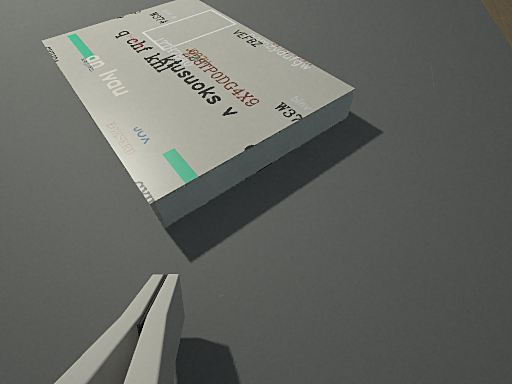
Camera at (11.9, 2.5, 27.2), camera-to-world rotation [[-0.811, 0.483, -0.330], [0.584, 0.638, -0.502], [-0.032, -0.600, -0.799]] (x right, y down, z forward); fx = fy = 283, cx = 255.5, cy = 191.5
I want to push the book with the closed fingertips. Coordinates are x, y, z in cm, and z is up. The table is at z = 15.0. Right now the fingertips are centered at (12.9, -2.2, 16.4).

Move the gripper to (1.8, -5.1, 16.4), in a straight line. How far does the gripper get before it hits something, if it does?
All the way

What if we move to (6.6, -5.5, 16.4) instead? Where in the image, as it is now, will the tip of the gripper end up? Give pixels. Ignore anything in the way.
(255, 169)
